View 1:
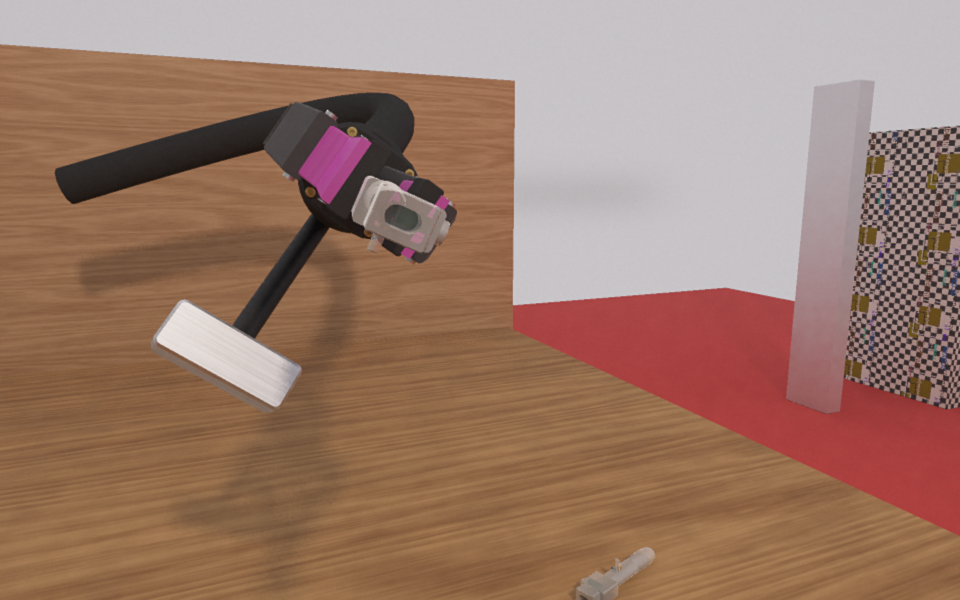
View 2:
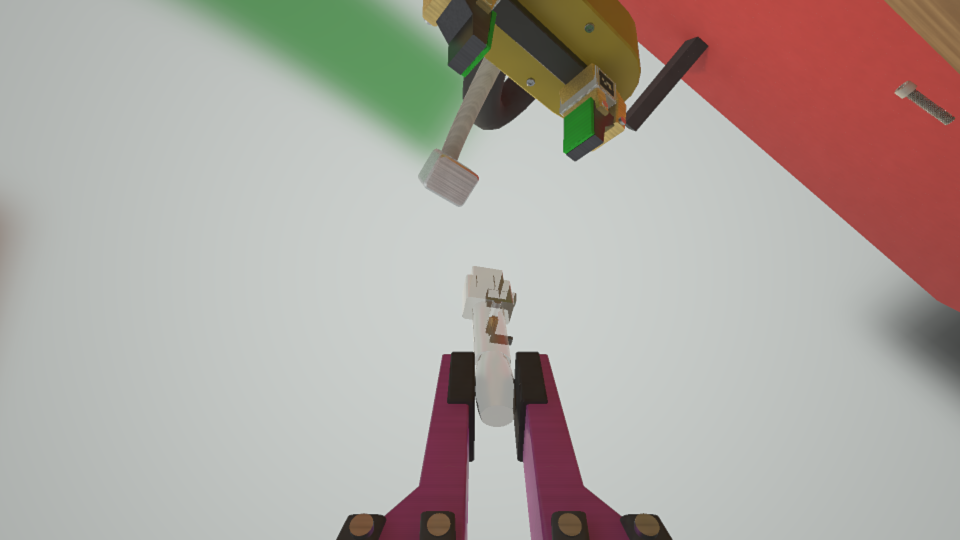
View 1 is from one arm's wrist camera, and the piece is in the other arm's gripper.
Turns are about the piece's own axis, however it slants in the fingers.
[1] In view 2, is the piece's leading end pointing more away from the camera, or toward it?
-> away
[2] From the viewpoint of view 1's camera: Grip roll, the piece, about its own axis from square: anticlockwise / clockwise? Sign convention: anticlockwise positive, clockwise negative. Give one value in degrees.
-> 11
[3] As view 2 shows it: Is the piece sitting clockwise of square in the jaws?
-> yes
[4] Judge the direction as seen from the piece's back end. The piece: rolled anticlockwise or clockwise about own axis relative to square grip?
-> clockwise
